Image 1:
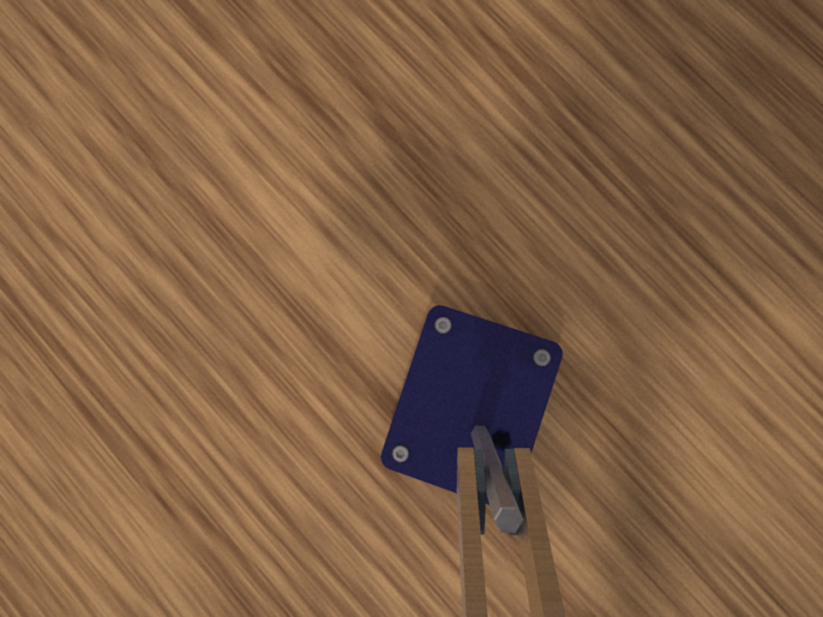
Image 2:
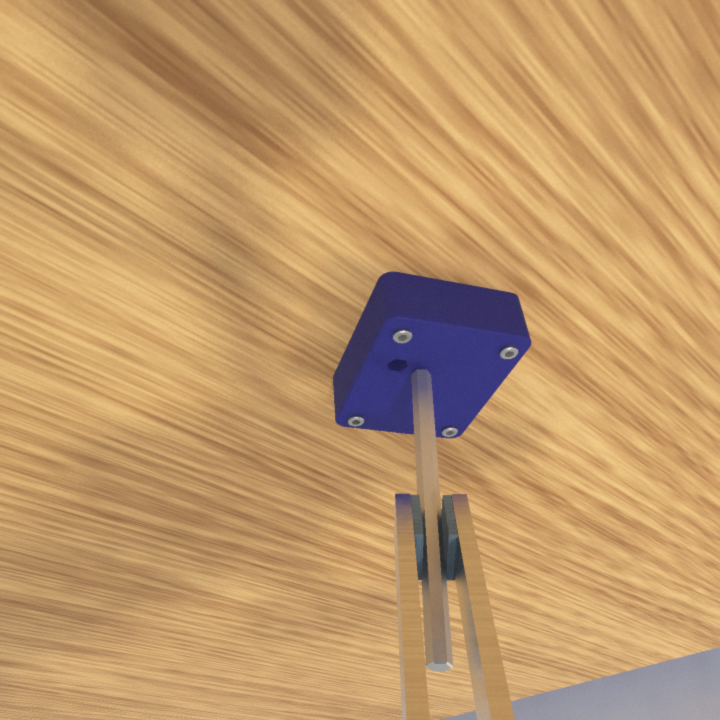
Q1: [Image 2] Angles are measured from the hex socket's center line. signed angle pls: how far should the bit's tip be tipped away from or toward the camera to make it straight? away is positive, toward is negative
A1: -6.7°

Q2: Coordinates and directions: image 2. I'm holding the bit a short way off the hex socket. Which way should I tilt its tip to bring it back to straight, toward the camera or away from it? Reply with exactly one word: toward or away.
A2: toward

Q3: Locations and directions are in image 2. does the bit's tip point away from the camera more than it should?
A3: yes

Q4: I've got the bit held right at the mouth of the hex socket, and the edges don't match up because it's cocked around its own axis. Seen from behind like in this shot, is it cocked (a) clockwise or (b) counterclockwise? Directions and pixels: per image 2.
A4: b

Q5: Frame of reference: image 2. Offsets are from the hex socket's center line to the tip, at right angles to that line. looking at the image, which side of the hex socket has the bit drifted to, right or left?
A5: right

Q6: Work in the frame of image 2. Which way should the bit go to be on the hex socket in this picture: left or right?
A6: left

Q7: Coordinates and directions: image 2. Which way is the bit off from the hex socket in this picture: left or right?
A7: right

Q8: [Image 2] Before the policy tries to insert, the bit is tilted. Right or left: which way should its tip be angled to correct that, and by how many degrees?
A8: Left, 3.9 degrees

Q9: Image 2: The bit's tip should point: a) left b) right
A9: a

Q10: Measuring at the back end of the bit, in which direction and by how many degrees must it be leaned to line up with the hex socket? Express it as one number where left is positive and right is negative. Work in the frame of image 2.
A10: -3.9°

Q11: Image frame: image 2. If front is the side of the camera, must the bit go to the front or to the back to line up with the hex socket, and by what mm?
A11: To the front, 2.5 mm.

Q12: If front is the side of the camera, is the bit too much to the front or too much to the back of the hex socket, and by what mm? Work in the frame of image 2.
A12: Too much to the back, 2.5 mm.

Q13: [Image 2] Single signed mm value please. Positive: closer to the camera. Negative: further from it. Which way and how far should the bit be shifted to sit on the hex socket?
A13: 2.5
